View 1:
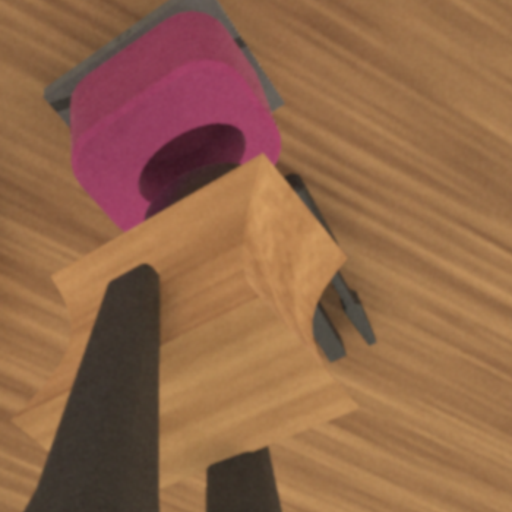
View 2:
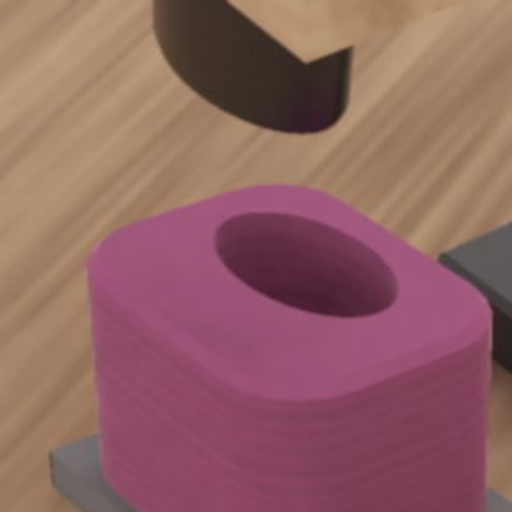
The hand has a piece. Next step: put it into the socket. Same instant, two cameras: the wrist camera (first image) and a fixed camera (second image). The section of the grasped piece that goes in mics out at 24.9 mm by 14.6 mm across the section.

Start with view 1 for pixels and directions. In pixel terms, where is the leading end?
(201,201)

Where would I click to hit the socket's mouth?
(191,165)

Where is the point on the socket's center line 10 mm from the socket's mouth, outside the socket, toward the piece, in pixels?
(196,190)

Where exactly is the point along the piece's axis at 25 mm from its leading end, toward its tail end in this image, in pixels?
(192,290)

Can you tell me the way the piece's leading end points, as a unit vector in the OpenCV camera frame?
[0.08, -0.67, 0.73]

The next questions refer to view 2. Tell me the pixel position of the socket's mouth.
(305,263)

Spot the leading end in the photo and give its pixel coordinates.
(249,69)

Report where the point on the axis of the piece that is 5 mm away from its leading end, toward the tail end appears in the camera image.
(252,26)

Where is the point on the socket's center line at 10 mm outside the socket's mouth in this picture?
(303,178)

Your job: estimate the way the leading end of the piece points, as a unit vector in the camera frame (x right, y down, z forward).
[-0.17, 0.69, 0.70]

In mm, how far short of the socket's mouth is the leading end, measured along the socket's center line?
22.4 mm

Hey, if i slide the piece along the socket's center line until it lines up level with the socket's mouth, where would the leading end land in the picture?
(256,266)

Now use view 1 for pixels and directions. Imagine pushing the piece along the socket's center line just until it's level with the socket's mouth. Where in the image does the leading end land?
(189,143)

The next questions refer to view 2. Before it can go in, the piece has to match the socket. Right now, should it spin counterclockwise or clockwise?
clockwise

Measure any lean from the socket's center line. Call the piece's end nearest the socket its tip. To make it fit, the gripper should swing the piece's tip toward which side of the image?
Right

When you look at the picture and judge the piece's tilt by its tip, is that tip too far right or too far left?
The tip is too far left.

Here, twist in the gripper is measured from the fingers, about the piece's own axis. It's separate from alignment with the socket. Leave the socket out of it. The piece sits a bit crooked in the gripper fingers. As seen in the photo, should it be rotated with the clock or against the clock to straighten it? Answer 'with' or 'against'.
with

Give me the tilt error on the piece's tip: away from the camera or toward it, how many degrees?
Away from the camera, 10.0°

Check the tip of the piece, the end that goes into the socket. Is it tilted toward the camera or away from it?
Away from it

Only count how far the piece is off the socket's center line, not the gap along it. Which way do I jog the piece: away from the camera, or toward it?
away

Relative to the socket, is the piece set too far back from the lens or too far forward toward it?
Too far forward toward the lens, 0.6 mm.
